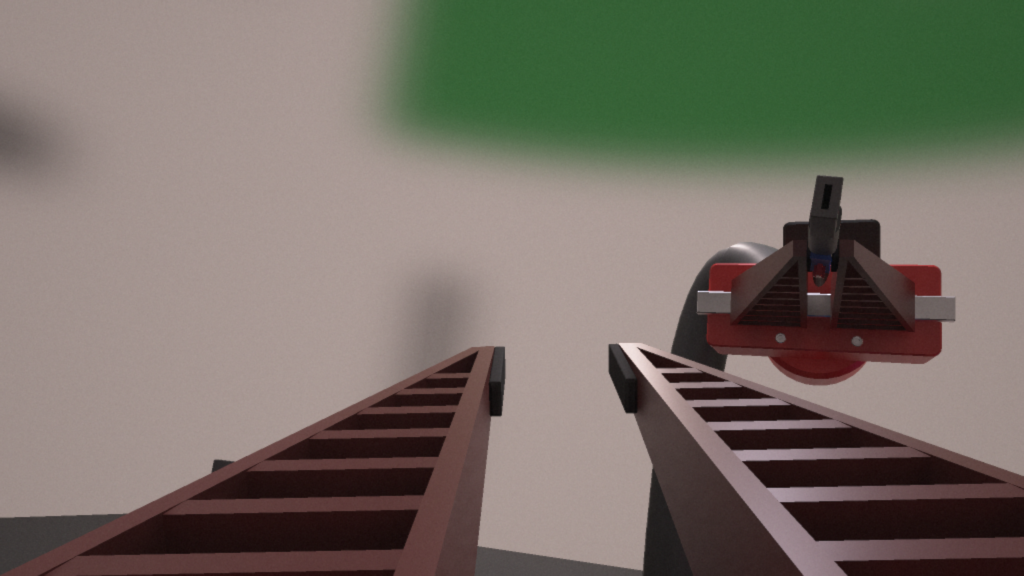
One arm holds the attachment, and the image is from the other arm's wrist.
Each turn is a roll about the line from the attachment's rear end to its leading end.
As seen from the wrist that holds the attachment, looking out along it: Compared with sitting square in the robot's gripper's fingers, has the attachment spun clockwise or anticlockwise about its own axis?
Anticlockwise
